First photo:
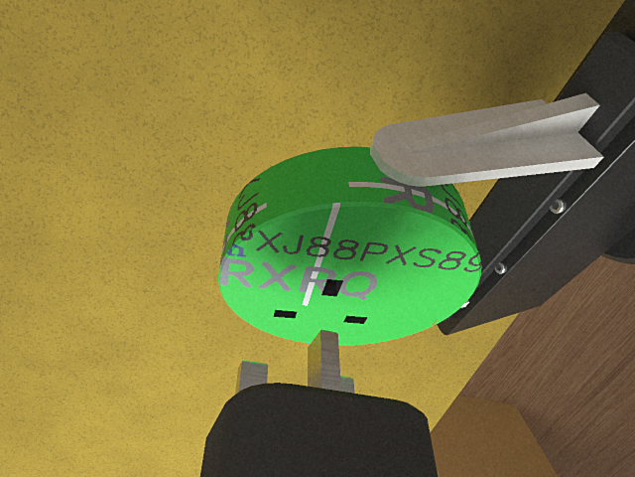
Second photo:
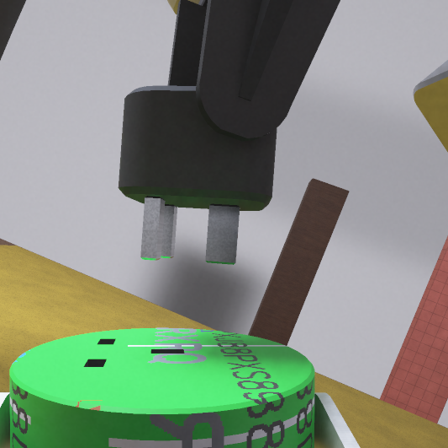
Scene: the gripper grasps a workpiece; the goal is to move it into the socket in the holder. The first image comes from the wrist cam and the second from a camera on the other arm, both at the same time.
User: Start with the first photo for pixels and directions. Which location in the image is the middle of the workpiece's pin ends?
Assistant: [310, 354]
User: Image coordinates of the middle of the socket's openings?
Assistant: [326, 301]
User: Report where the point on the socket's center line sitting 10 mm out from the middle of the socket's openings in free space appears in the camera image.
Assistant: [327, 333]
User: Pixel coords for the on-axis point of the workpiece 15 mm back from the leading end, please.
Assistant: [310, 421]
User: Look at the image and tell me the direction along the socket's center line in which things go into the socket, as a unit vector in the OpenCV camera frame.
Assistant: [0.00, -0.79, 0.61]
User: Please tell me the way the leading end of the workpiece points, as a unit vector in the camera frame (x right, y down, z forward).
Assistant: [0.00, -0.74, 0.67]
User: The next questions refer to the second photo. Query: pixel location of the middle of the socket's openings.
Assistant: [138, 351]
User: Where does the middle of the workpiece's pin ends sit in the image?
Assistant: [193, 261]
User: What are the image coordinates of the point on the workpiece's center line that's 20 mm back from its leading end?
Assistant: [198, 187]
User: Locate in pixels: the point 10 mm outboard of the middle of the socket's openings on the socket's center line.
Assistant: [138, 312]
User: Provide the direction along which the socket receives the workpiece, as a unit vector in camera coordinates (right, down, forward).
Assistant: [0.00, 1.00, 0.02]
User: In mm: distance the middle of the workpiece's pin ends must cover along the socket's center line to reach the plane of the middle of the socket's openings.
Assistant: 22.7 mm
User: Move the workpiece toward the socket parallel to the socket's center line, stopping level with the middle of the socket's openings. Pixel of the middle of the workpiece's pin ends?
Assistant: [192, 344]
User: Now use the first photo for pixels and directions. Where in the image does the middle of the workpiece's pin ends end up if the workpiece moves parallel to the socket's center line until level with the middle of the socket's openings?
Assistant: [310, 271]
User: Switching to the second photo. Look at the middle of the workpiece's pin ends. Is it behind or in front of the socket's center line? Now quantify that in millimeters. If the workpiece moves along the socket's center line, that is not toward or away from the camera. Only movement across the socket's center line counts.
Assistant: Behind, 7.5 mm
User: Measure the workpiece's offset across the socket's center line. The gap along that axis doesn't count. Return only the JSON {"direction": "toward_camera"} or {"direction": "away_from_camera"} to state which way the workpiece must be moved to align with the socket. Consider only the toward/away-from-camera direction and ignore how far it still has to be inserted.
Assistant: {"direction": "toward_camera"}
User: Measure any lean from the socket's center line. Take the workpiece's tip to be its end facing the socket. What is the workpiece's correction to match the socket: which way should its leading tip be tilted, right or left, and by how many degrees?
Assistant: Right, 4 degrees
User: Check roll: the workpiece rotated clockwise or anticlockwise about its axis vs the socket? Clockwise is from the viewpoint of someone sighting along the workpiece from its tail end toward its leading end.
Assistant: Clockwise
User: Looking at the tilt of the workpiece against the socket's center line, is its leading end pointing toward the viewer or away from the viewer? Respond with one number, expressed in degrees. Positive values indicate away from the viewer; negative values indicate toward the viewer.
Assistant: -1
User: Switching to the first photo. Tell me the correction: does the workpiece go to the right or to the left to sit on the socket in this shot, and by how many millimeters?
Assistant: To the right, 4.4 millimeters
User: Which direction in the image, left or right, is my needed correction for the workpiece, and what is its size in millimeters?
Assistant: Right, 4.4 mm
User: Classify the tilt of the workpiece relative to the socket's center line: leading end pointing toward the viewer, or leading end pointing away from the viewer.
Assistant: Away
